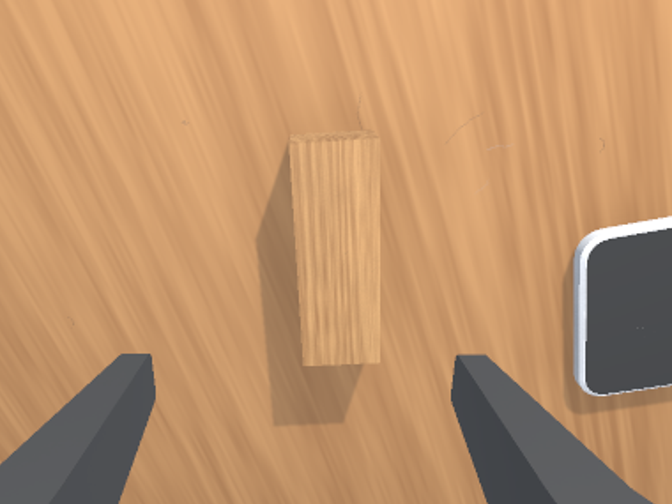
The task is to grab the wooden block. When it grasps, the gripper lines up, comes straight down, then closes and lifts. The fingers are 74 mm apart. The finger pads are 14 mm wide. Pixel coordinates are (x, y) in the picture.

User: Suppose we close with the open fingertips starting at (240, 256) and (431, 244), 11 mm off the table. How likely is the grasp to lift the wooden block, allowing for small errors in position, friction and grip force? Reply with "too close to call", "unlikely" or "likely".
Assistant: likely
